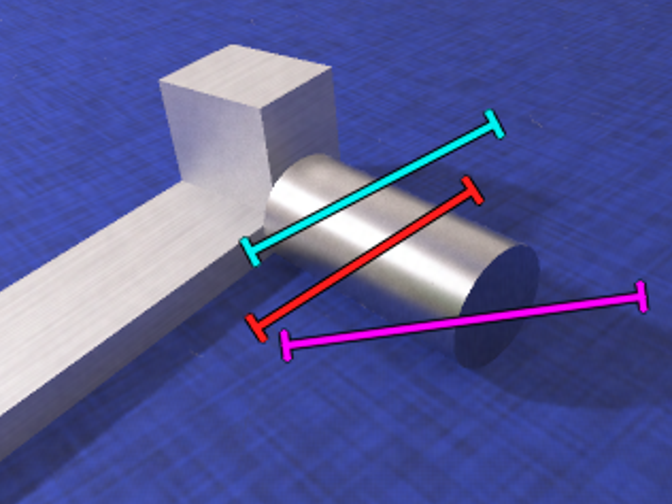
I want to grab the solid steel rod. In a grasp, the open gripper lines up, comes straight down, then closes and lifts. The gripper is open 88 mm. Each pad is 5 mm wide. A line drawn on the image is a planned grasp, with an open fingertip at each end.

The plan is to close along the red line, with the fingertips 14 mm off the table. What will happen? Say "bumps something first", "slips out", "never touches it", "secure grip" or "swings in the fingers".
secure grip
